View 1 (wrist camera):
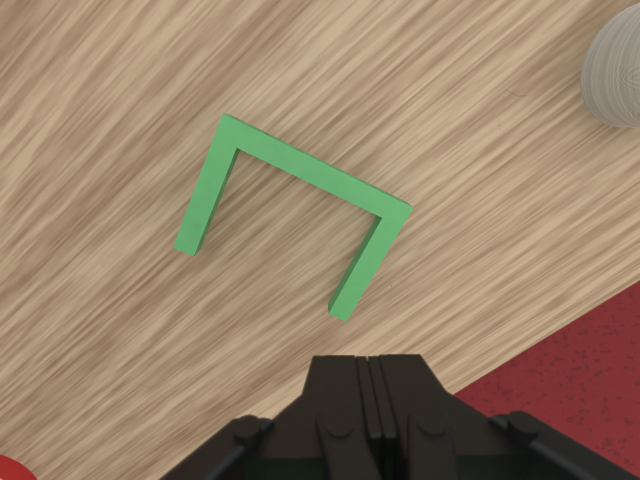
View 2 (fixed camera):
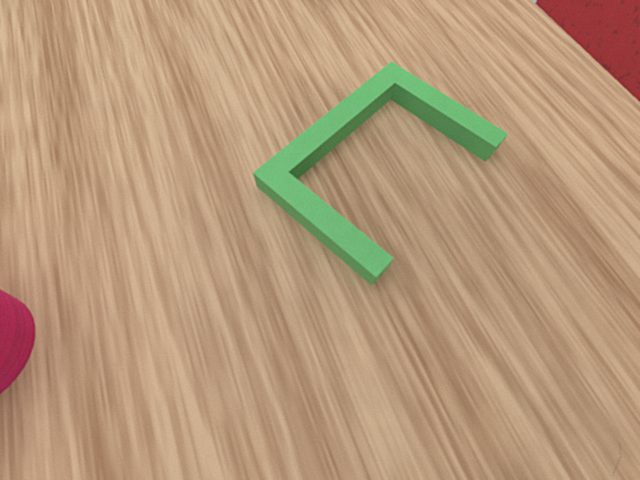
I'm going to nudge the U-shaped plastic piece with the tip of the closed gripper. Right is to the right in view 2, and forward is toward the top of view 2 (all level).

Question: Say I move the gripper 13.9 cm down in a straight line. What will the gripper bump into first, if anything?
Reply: Nothing
